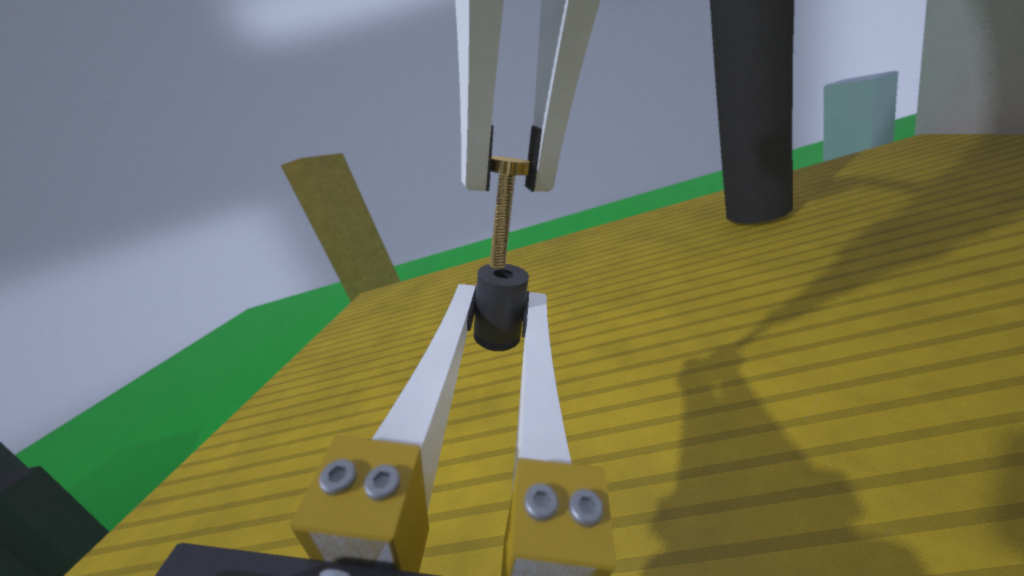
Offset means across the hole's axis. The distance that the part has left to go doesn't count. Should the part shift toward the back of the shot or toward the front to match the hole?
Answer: Toward the front
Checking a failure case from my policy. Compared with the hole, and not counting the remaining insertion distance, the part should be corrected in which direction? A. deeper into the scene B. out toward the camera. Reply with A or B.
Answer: B
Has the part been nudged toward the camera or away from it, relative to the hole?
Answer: Away from it
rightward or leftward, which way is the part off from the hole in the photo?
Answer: leftward
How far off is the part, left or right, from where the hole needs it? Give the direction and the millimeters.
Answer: 2 mm left
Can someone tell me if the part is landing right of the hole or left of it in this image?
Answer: It's landing left of it.
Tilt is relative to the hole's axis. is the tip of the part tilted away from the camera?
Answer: no
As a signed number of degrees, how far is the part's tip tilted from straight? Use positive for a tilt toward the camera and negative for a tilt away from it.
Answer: +3.5°
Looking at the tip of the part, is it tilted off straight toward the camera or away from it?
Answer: Toward
